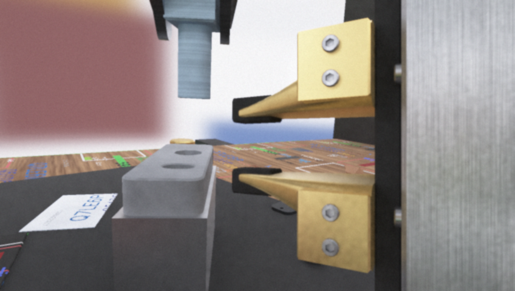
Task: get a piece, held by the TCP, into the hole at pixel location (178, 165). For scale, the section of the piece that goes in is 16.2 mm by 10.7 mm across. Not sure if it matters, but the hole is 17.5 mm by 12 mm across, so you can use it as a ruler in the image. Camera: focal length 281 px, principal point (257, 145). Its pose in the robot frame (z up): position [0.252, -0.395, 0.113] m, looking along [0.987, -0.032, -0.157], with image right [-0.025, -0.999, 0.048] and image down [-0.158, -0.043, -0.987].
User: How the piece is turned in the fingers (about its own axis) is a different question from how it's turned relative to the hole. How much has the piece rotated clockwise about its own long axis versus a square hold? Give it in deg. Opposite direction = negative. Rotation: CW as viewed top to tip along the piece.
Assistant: 7
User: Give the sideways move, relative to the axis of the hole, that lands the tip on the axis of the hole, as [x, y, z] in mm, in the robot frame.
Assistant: [10.8, 10.3, 0.0]
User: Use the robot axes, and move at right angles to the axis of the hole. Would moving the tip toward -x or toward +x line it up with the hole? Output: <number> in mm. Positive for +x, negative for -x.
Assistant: 11
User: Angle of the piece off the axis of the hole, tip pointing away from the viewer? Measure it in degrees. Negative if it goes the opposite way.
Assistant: 1
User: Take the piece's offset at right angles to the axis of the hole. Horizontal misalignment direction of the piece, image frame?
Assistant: right
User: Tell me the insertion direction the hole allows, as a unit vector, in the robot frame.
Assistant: [0.00, 0.00, -1.00]
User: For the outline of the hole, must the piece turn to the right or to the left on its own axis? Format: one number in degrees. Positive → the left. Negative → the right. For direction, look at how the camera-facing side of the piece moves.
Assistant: -7
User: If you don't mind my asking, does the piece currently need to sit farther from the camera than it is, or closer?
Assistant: farther
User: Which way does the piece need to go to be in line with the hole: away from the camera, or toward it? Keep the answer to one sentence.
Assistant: It needs to go away from the camera.
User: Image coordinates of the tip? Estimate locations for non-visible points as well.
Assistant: (194, 98)
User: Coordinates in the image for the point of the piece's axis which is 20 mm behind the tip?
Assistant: (194, 57)
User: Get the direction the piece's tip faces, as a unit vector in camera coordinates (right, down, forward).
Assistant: [-0.05, 0.98, 0.17]
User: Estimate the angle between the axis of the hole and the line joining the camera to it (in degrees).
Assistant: 77
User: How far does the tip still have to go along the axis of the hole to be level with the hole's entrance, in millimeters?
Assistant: 37 mm
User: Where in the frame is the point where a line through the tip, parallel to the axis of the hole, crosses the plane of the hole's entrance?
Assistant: (193, 171)
